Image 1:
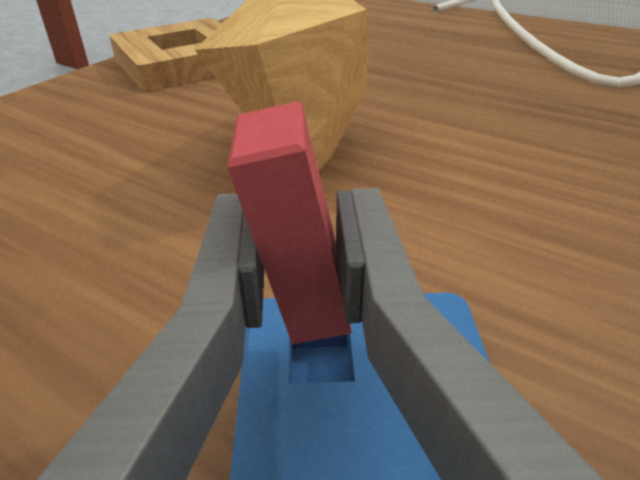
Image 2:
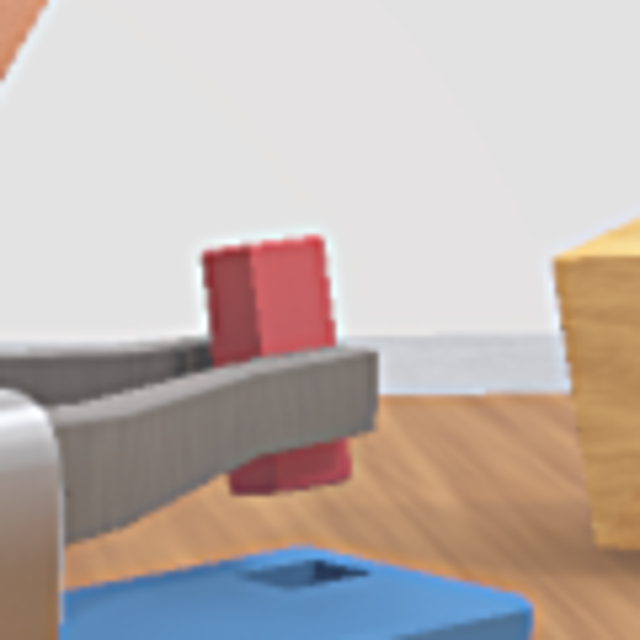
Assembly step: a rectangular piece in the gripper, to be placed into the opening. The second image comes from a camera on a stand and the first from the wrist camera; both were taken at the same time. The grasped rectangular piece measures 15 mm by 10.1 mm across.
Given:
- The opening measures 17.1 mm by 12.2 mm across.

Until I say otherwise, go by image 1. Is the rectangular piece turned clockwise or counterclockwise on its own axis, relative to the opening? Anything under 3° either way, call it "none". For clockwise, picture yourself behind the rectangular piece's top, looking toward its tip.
none

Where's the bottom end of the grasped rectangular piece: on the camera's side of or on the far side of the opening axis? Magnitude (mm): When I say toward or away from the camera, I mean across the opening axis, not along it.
Camera's side, 2.6 mm

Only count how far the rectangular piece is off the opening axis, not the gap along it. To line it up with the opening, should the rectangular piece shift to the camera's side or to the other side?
the other side

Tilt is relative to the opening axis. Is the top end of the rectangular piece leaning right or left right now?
Left

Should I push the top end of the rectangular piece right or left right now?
Right
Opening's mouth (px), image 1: [320, 346]
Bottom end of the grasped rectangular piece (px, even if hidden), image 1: [320, 309]
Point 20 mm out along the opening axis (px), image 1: [319, 269]
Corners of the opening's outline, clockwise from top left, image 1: [289, 315], [347, 313], [355, 381], [288, 383]
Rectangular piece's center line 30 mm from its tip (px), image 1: [276, 163]
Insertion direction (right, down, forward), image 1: [0.02, 0.79, 0.61]
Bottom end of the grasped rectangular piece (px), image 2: [291, 489]
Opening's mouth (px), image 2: [302, 574]
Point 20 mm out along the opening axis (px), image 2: [305, 438]
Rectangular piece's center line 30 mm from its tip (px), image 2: [266, 281]
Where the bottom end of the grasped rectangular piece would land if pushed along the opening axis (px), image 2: [289, 576]
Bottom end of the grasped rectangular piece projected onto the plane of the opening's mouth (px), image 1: [320, 356]
